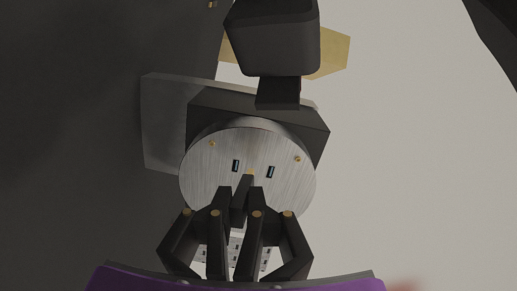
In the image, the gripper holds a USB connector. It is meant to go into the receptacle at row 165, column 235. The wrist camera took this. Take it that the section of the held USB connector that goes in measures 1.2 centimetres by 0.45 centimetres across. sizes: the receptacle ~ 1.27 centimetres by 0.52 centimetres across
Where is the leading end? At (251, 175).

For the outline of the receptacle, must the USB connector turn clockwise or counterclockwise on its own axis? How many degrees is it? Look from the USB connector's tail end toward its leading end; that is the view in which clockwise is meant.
Clockwise, 12°
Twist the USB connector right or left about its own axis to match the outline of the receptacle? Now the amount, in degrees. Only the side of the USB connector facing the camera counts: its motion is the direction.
Right, 12°
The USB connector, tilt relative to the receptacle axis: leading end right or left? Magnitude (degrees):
Right, 8°
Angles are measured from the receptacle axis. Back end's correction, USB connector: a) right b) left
a
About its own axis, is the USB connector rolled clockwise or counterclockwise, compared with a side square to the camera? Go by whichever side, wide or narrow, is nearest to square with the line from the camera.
Counterclockwise
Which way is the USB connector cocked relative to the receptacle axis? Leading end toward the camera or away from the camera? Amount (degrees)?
Away, 7°
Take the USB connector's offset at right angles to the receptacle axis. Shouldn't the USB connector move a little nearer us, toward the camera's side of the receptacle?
No
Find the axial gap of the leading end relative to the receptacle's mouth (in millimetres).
13.7 mm
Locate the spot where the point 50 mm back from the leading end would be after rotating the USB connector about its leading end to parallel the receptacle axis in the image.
(247, 226)
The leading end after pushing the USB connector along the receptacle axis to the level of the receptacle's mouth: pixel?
(252, 164)
